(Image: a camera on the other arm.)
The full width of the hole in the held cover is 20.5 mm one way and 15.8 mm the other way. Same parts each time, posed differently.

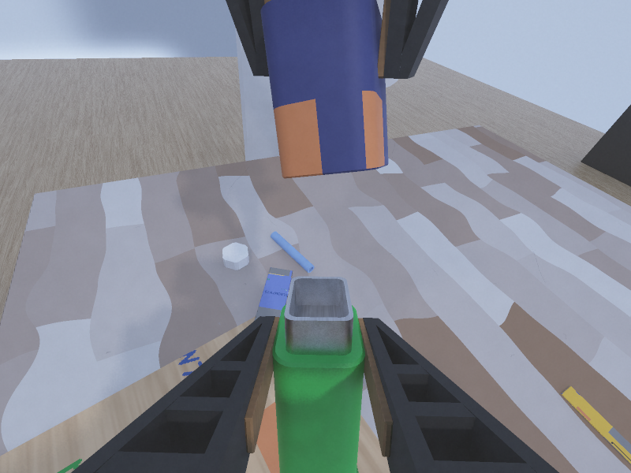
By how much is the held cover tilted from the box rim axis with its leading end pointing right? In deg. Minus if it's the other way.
+6
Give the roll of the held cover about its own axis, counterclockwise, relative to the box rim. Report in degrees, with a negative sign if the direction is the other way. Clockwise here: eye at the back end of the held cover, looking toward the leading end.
-19
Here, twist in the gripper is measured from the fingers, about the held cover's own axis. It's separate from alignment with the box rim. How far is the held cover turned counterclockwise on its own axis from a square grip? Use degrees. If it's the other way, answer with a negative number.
+5
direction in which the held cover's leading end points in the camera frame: [0.11, 0.96, 0.25]
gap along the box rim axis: 27.5 mm

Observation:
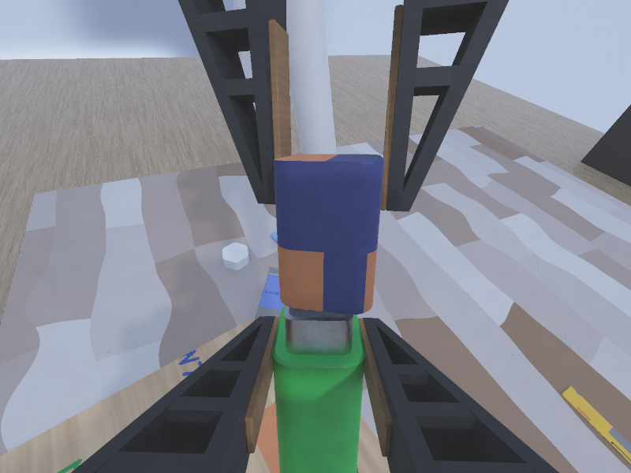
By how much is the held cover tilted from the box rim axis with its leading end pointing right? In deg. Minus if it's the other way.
0
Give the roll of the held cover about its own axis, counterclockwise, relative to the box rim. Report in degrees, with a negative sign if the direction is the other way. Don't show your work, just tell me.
-9
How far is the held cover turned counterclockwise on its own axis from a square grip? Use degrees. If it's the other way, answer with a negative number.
+4
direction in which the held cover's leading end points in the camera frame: [0.00, 0.94, 0.33]
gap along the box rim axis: 4.0 mm

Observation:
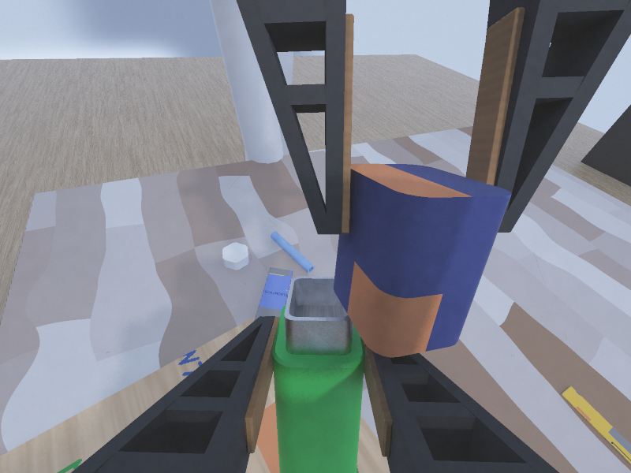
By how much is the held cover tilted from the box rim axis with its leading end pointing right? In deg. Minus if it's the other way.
-4
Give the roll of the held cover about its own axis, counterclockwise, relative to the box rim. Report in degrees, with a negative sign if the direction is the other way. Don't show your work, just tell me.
+17
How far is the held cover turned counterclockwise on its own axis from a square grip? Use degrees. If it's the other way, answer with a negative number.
+17
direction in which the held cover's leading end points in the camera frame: [-0.06, 0.91, 0.41]
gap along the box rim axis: 1.5 mm

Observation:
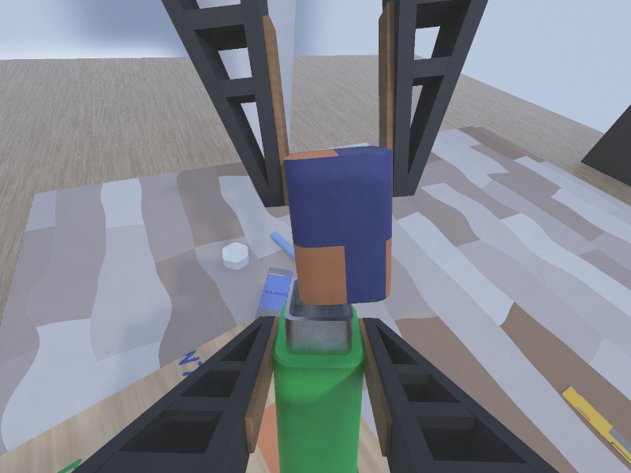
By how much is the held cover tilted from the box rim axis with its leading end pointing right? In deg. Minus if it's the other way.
+5
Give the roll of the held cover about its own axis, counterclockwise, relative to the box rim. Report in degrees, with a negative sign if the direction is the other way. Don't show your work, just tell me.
0
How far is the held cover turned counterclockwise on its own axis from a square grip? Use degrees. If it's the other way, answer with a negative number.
0
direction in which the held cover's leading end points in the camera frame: [0.09, 0.94, 0.34]
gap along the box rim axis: 4.9 mm

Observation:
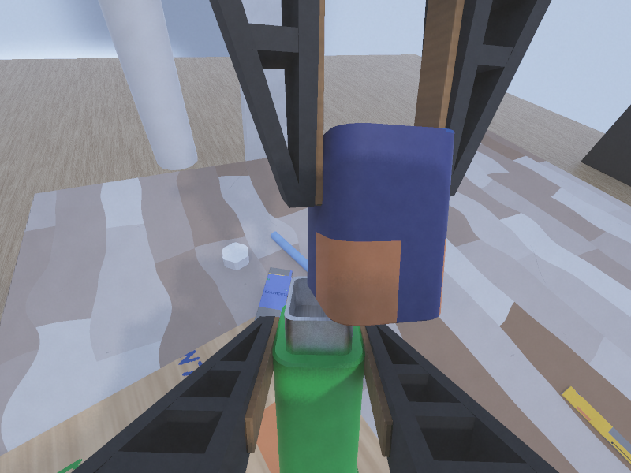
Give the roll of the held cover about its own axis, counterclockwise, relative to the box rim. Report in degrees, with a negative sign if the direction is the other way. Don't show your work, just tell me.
+13
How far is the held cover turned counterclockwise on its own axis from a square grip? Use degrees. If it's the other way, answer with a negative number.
-3
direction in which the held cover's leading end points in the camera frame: [-0.01, 0.99, 0.13]
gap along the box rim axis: 7.0 mm

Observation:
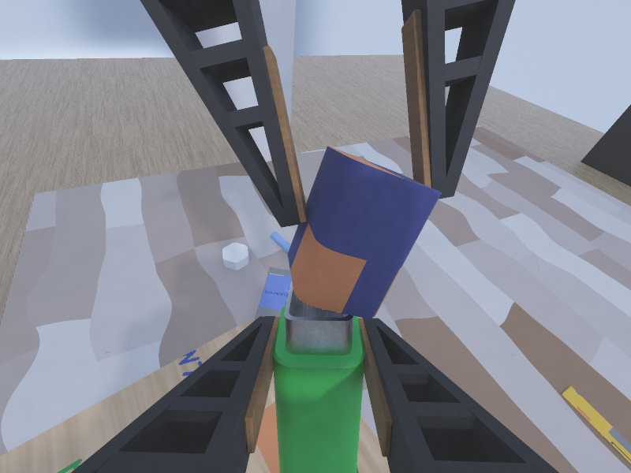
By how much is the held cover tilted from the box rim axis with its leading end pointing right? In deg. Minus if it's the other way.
-20
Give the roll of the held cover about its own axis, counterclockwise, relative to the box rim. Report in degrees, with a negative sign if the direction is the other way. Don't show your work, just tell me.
+11
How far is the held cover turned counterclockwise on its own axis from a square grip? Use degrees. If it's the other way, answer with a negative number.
+11
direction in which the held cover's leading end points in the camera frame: [-0.34, 0.88, 0.34]
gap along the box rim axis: 3.8 mm

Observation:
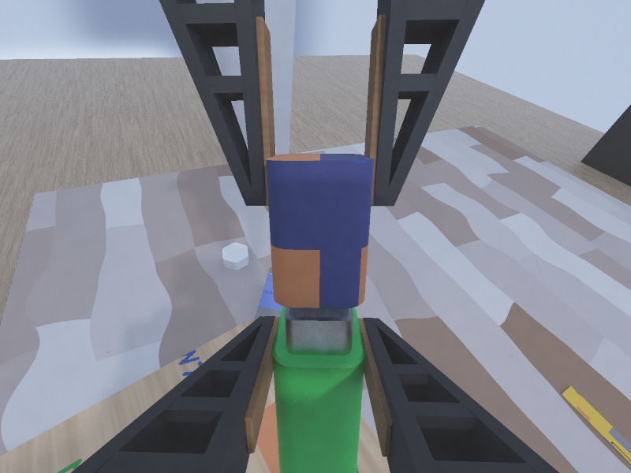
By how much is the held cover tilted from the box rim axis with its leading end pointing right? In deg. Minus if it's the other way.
0
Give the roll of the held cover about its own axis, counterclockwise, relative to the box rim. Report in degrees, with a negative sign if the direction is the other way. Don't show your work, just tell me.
0
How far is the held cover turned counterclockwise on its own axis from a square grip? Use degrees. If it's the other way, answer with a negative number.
0
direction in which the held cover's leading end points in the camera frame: [0.00, 0.94, 0.33]
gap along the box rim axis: 4.0 mm

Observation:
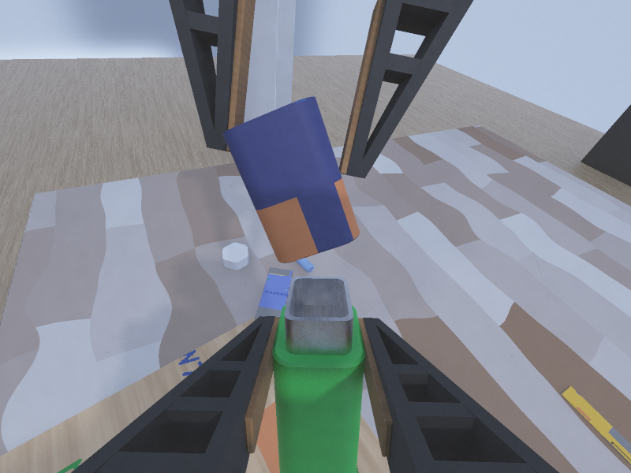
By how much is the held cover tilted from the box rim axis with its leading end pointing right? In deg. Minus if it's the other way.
+20
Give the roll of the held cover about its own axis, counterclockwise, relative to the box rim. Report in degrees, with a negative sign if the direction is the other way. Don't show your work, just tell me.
-1
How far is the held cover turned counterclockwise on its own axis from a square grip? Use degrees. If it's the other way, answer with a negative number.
0
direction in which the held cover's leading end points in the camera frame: [0.35, 0.89, 0.28]
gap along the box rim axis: 12.5 mm
